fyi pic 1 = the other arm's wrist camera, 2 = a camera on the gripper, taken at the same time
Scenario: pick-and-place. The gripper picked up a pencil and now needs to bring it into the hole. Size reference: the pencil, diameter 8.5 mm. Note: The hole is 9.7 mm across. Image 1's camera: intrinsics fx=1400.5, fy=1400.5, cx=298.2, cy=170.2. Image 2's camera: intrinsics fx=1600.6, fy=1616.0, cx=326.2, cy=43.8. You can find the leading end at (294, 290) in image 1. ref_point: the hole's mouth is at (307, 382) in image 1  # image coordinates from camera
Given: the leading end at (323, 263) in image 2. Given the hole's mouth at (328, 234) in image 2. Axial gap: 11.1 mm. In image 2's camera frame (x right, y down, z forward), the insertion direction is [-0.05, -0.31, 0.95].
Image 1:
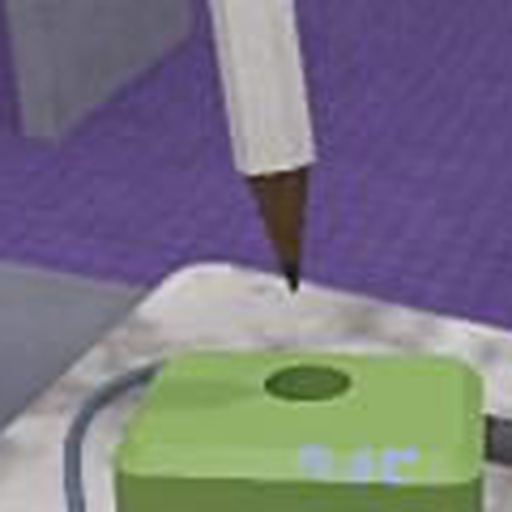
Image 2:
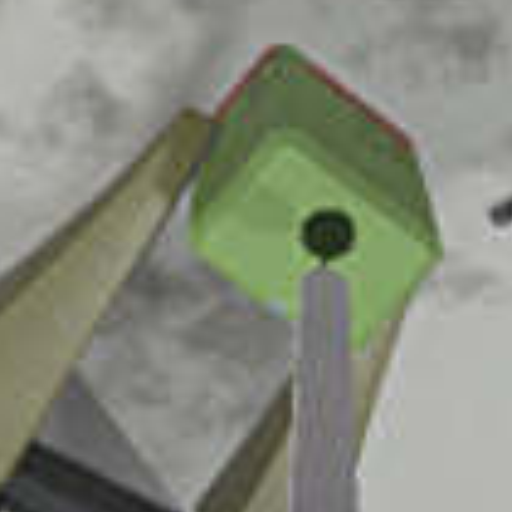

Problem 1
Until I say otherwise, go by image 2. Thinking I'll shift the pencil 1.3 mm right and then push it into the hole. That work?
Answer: No. Tilt the pencil's tail end 2.1 degrees right and 8.1 degrees away from the camera, pivoting on its leading end. Then make that move, and guide it straight in.
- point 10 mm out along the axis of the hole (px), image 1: (304, 297)
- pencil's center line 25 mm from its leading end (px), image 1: (259, 61)
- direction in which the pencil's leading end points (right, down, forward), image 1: [0.15, 0.97, 0.18]
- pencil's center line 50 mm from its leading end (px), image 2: (323, 379)
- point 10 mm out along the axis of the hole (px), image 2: (331, 259)
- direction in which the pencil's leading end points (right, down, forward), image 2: [0.00, -0.18, 0.98]
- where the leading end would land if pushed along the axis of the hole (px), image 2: (320, 235)
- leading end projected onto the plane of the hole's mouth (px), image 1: (297, 386)

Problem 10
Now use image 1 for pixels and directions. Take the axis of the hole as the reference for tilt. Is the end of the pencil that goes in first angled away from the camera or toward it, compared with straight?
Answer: toward

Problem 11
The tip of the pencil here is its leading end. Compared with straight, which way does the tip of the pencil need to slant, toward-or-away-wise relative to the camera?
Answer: Away from the camera

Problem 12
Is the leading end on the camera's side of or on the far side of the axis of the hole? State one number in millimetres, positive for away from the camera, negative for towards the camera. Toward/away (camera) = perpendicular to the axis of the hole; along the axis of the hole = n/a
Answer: -0.8
